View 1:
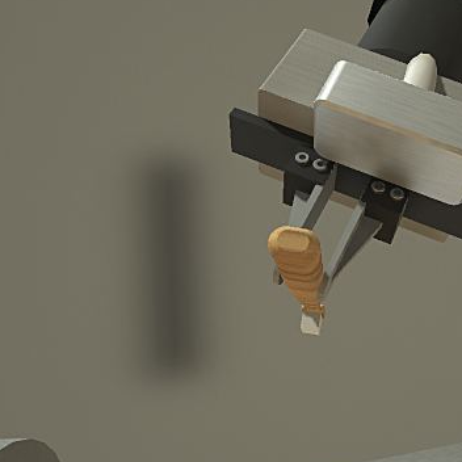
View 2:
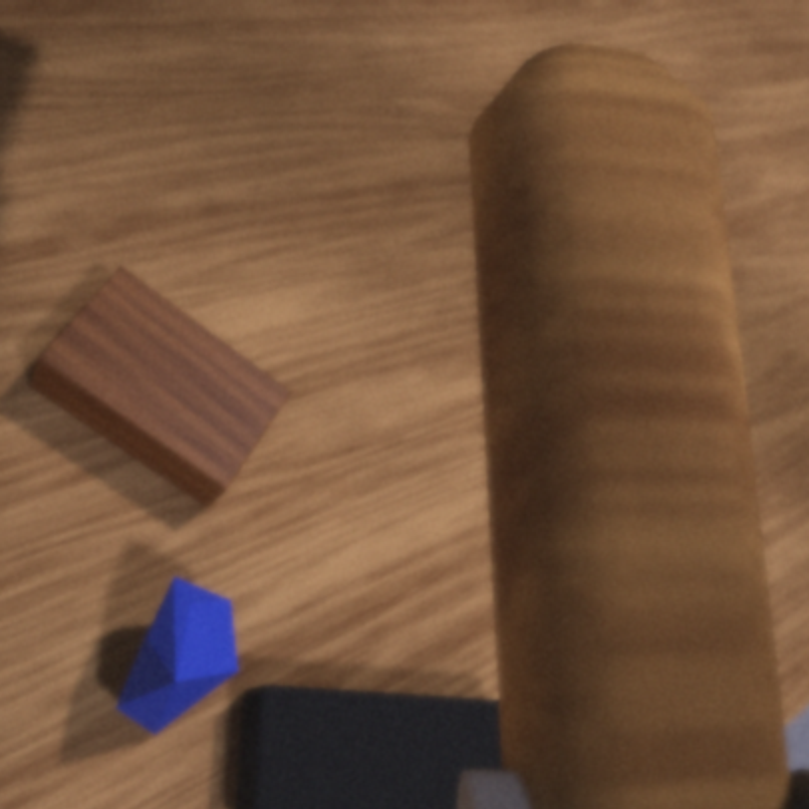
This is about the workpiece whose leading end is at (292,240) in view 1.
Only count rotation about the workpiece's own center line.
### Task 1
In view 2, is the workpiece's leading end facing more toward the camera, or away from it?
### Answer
away
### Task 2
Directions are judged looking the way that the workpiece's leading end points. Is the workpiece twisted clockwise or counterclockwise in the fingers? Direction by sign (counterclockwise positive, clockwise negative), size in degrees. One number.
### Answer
-13
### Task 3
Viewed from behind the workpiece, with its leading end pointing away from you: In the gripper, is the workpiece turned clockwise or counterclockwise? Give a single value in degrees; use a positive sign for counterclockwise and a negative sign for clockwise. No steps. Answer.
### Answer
-13
